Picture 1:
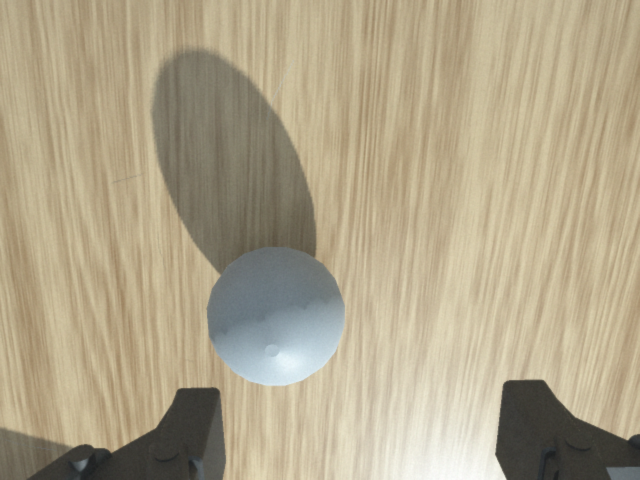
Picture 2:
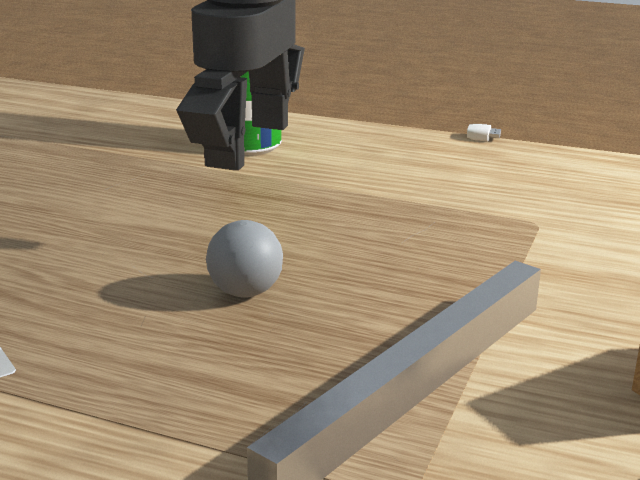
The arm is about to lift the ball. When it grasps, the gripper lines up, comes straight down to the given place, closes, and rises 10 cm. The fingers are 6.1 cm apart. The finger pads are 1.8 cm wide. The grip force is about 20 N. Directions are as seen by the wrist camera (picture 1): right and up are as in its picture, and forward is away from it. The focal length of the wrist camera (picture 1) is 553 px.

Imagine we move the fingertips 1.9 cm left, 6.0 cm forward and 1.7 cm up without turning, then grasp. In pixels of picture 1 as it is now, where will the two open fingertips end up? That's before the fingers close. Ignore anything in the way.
(197, 314) and (381, 310)

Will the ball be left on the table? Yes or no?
No
